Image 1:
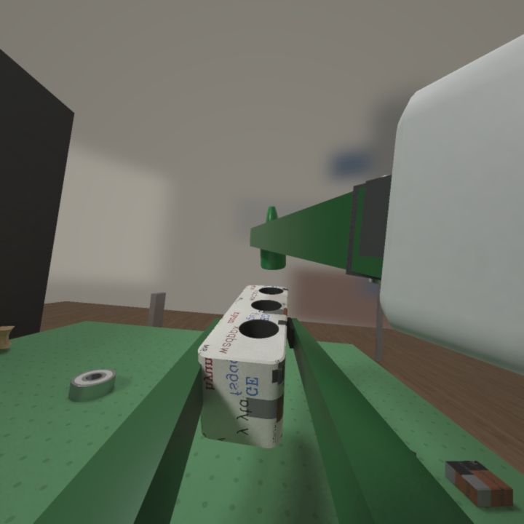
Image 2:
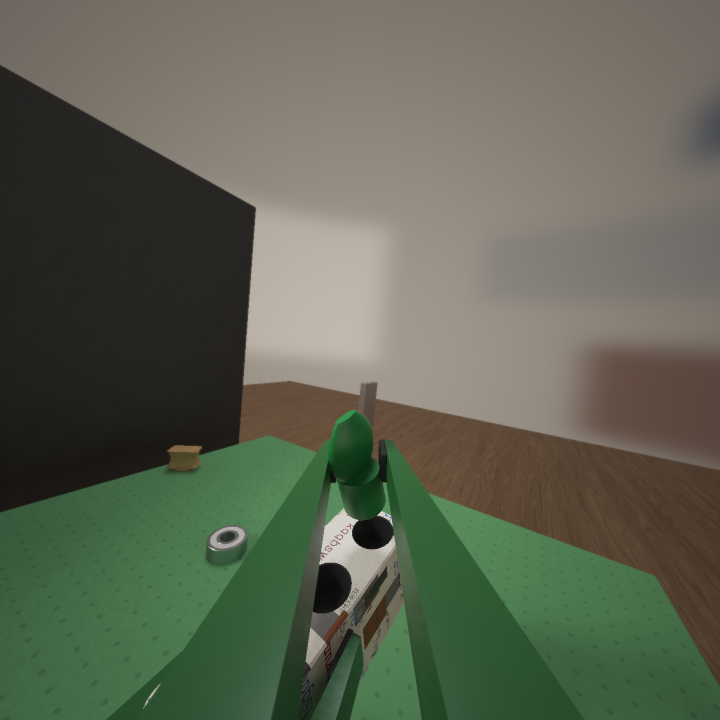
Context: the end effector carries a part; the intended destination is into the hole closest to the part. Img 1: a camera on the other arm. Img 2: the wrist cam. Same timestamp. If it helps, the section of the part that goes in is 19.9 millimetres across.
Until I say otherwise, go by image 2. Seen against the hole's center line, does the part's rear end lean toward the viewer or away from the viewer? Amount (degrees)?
4 deg toward
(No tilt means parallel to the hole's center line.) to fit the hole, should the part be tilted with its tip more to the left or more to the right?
left
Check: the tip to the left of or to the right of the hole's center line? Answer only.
Left
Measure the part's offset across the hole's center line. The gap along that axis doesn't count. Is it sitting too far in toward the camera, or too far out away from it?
Too far in toward the camera
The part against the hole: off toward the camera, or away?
toward the camera
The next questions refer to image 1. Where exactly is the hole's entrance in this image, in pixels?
(271, 290)
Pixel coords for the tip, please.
(273, 266)
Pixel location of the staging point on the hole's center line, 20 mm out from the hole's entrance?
(271, 267)
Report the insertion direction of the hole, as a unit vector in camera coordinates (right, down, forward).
[-0.02, 0.99, 0.16]
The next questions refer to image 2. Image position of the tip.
(365, 503)
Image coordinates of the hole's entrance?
(372, 531)
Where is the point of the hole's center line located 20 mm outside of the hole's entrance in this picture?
(369, 497)
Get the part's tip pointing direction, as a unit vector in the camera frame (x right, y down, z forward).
[0.18, 0.94, 0.29]
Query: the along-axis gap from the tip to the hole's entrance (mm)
22
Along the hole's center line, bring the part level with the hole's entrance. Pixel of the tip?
(368, 541)
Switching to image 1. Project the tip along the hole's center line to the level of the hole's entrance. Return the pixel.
(272, 293)
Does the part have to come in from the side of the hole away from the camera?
No
